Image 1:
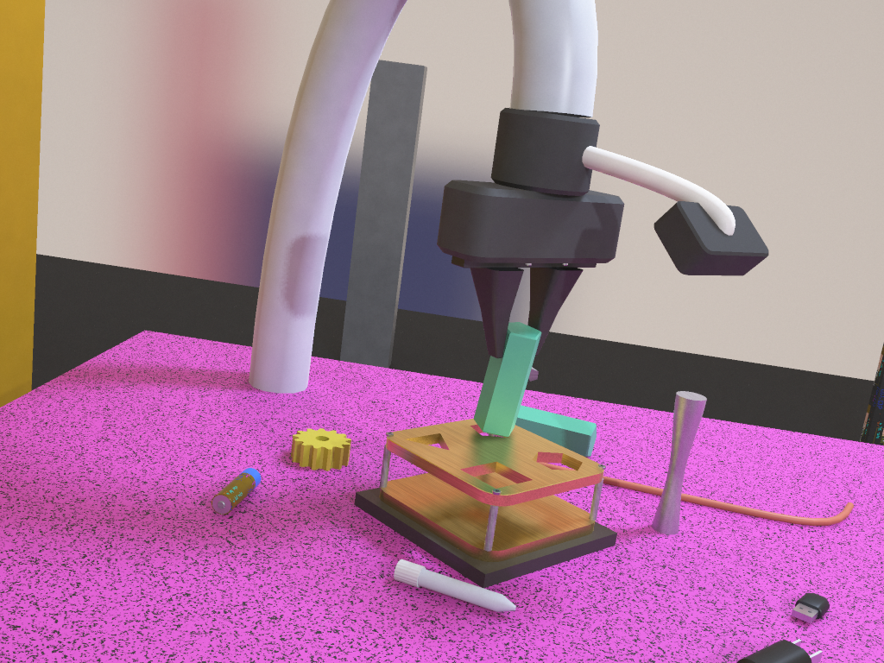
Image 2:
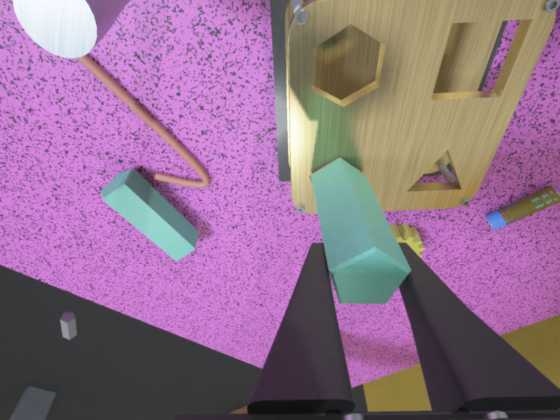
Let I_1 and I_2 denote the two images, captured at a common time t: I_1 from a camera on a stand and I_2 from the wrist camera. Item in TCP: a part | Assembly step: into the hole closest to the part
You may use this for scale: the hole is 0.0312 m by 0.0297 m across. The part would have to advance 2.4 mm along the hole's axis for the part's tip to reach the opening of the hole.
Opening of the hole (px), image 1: (492, 430)
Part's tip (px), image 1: (494, 427)
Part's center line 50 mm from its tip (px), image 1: (511, 364)
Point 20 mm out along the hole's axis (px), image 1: (496, 403)
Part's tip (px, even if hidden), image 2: (337, 182)
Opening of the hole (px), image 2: (336, 182)
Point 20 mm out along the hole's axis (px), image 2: (341, 205)
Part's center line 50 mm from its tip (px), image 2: (354, 237)
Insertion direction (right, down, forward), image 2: [-0.02, -0.67, 0.74]
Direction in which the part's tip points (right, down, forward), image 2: [-0.01, -0.55, 0.84]
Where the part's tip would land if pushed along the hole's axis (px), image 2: (336, 180)
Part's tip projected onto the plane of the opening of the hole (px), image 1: (493, 430)

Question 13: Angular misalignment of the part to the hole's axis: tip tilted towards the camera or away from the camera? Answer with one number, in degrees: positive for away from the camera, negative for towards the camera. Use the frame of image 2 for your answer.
9

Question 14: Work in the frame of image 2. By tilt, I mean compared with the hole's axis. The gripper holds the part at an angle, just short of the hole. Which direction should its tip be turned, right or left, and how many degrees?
Right, 2 degrees

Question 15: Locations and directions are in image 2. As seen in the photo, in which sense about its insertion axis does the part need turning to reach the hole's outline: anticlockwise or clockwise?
anticlockwise
